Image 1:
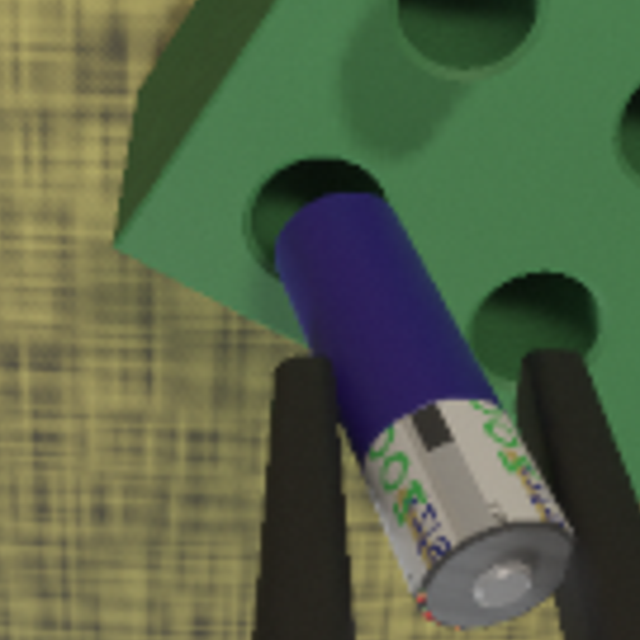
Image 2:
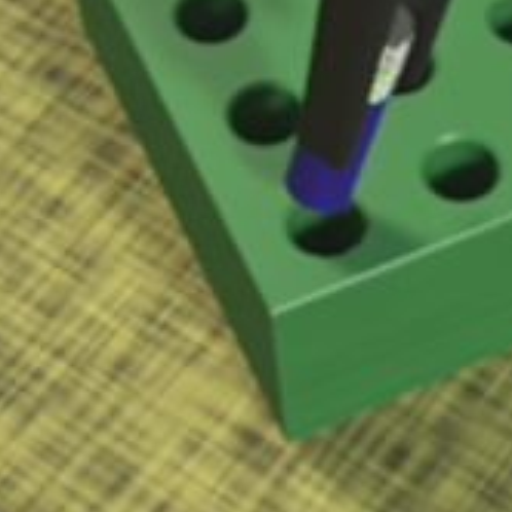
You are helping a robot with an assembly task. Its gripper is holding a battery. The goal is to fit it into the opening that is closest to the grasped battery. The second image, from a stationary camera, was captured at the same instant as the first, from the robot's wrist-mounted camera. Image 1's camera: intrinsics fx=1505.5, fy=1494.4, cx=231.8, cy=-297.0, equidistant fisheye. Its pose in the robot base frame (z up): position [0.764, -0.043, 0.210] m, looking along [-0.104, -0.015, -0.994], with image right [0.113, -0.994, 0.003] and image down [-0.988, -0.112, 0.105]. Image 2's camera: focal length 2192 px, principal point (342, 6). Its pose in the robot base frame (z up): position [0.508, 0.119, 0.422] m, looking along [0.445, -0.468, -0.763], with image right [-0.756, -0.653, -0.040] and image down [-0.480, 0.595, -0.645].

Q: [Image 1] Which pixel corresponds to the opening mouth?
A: (320, 222)
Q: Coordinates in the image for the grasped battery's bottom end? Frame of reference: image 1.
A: (337, 242)
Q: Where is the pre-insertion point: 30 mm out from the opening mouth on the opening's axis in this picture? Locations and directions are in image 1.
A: (338, 354)
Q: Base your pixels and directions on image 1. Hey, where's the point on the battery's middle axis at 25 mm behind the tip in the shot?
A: (408, 392)
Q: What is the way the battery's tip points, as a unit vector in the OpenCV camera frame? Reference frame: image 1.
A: [-0.21, -0.28, 0.93]
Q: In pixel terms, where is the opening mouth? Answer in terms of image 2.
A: (325, 221)
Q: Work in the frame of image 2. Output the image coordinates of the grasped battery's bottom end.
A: (318, 185)
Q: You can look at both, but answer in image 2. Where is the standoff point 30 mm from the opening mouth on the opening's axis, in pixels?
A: (318, 133)
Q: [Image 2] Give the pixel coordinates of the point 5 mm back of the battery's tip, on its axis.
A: (323, 169)
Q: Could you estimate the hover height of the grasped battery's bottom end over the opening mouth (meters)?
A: 0.0096
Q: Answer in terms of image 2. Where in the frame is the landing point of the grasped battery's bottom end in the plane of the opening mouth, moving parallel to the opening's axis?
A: (320, 212)
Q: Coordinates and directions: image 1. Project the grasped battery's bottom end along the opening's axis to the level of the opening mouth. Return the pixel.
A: (331, 206)
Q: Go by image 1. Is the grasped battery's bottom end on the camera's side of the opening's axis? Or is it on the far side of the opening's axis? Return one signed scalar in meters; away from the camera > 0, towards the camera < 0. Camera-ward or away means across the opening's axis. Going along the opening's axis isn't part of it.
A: -0.0019
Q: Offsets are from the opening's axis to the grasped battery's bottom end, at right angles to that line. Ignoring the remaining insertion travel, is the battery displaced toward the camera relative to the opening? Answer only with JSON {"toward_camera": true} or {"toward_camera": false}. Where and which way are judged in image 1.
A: {"toward_camera": true}
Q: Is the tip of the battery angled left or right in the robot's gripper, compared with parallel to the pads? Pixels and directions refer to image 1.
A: left
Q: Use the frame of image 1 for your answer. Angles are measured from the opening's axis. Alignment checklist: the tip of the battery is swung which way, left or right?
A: left
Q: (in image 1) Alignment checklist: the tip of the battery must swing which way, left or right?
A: right
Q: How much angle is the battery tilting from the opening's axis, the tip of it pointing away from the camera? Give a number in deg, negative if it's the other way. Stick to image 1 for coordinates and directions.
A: -13
